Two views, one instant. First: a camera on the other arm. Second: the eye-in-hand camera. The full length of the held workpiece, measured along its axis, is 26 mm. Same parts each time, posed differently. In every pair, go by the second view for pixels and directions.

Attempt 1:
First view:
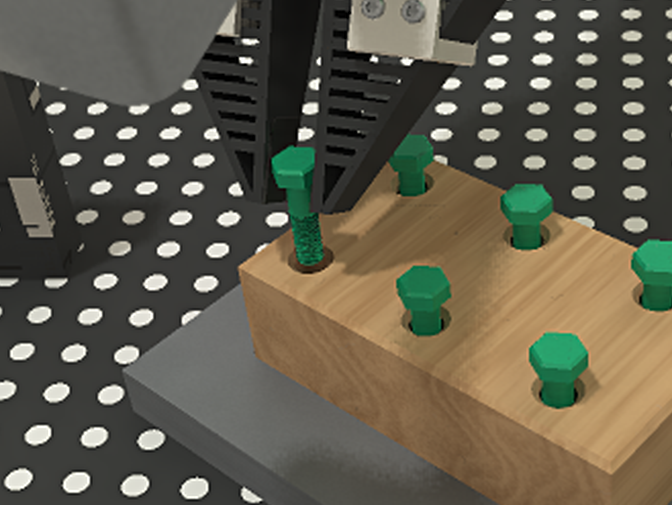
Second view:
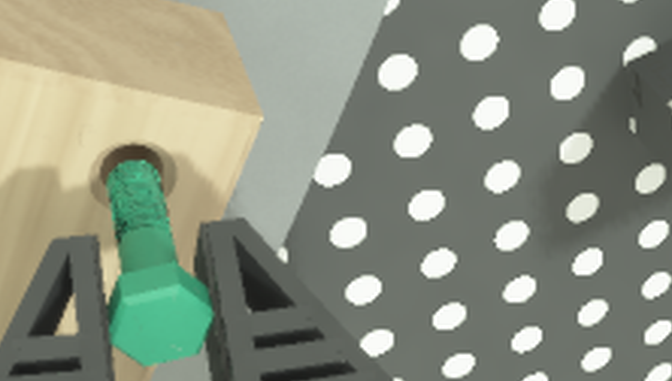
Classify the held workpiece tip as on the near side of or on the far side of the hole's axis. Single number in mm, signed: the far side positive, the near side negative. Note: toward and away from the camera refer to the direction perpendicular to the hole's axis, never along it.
0.0
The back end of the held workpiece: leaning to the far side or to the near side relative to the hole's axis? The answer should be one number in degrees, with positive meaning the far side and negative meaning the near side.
0
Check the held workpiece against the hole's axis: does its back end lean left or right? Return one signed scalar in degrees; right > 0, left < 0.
0

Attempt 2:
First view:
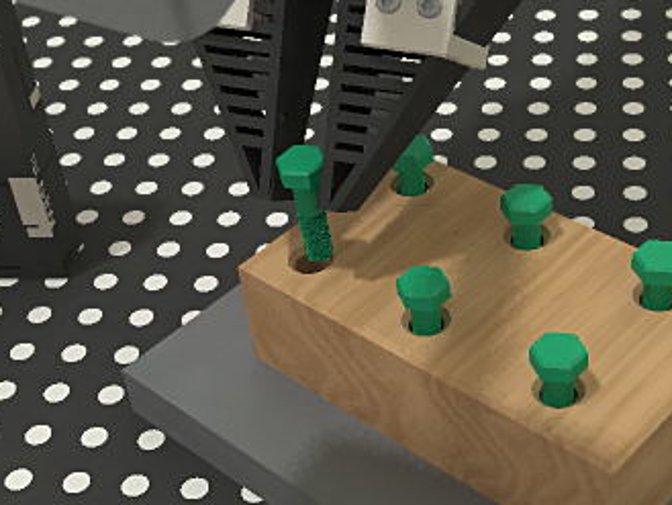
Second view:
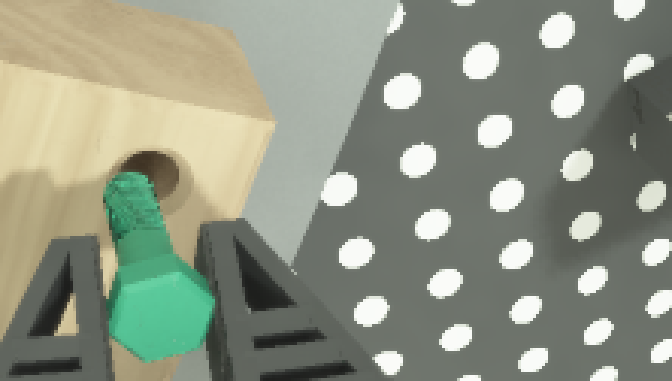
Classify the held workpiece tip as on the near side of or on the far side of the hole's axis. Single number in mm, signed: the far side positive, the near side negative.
-0.8
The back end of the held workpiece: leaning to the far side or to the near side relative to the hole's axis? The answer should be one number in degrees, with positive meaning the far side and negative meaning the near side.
-3
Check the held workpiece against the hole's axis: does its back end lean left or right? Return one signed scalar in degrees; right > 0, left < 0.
1

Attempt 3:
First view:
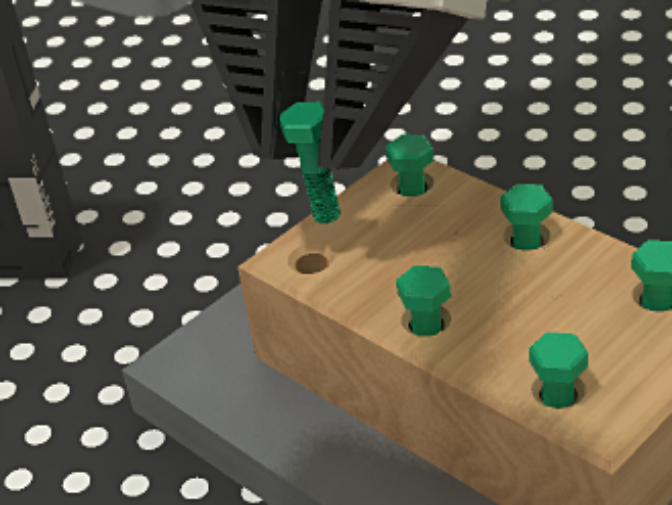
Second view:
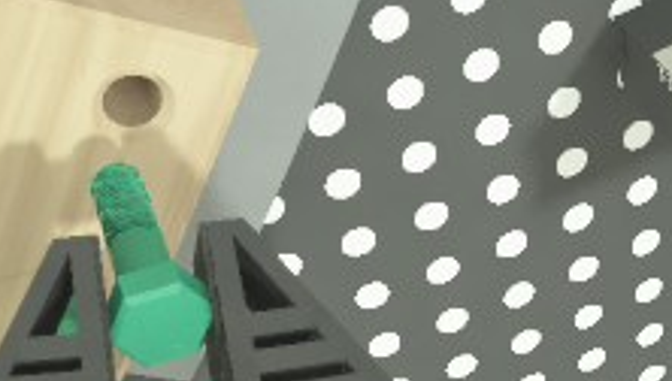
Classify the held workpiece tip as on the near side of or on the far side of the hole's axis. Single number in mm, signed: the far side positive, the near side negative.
3.9
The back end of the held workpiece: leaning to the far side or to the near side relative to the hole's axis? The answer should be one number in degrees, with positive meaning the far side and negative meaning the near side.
0
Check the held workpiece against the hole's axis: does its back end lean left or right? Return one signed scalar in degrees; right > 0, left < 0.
5

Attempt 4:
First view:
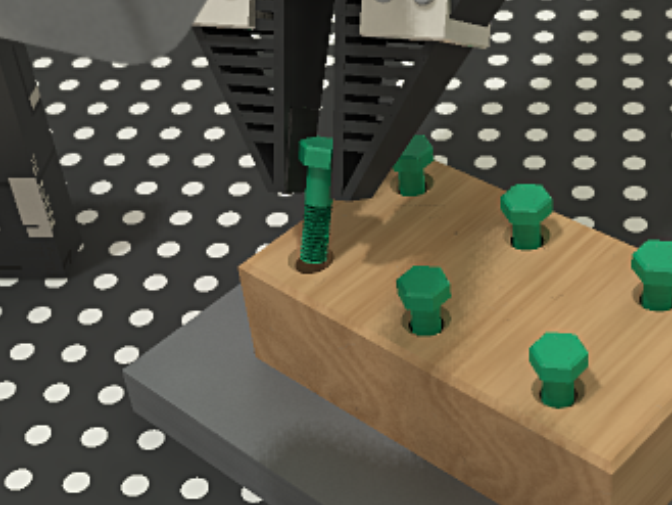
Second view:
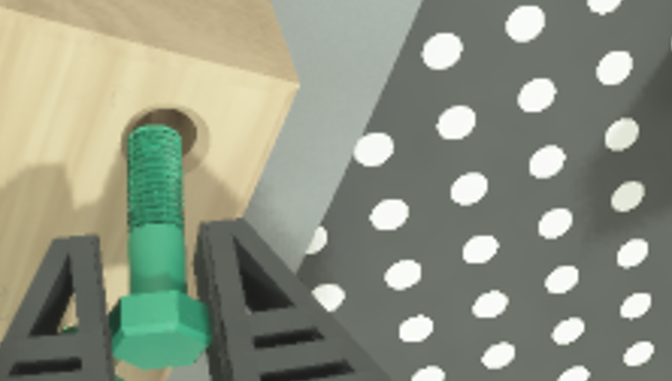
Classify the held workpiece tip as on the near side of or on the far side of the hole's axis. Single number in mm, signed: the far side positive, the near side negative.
-1.3
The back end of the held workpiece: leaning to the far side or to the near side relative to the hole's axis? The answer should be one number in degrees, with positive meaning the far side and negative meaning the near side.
21
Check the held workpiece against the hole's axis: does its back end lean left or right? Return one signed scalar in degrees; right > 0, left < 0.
-4

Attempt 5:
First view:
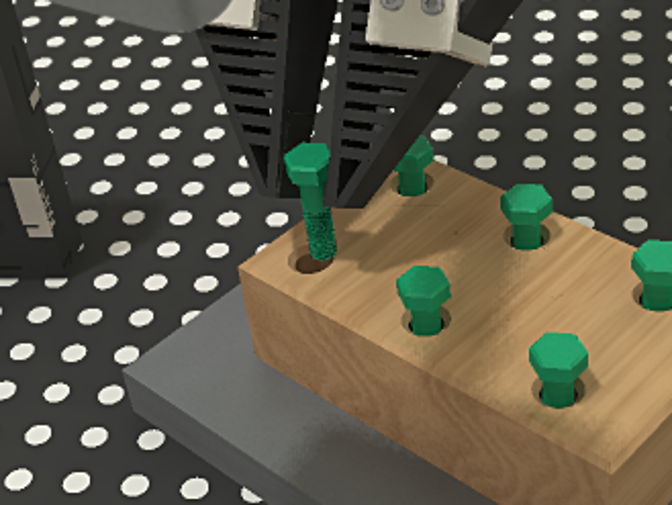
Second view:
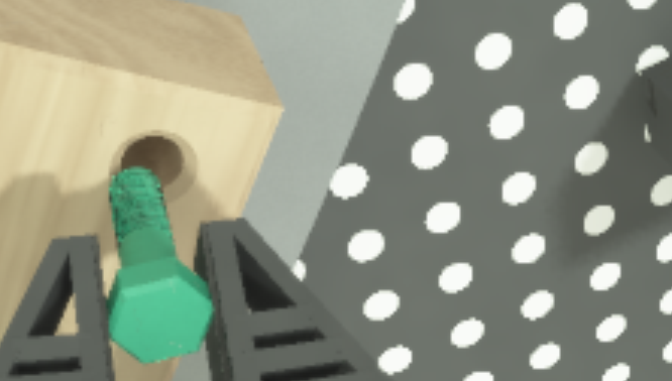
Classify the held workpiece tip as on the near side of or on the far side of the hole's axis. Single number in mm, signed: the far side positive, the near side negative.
1.4
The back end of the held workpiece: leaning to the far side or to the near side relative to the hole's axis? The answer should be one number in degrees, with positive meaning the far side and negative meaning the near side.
-1
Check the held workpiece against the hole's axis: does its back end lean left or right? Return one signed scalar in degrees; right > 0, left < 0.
0

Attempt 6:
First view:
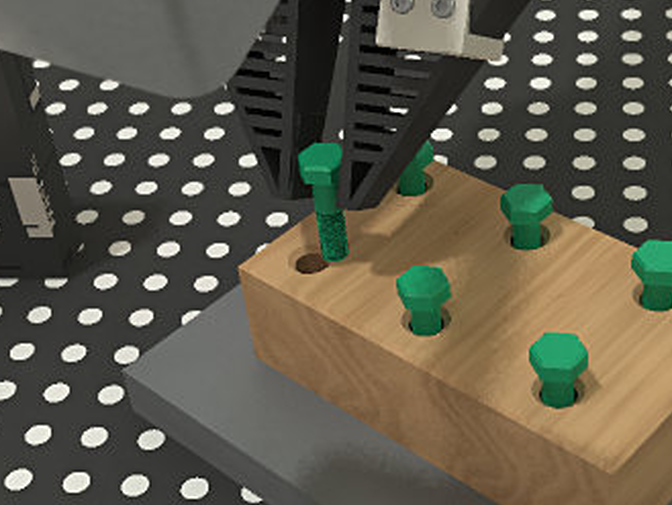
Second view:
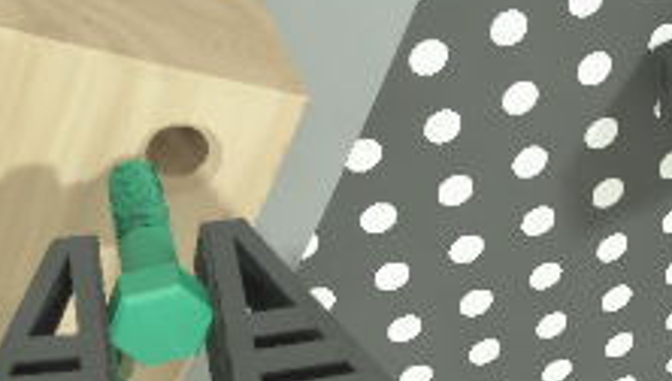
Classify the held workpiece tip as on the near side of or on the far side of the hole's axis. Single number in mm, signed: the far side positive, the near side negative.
0.6
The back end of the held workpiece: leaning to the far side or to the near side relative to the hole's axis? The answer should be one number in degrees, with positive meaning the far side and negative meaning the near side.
0
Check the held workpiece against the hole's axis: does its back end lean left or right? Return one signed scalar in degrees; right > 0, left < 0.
0
